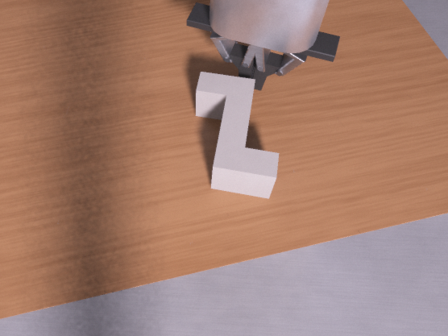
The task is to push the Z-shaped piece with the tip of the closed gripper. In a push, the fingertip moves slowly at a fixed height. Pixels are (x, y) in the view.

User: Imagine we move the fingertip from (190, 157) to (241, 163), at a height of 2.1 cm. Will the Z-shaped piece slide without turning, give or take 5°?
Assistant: No.
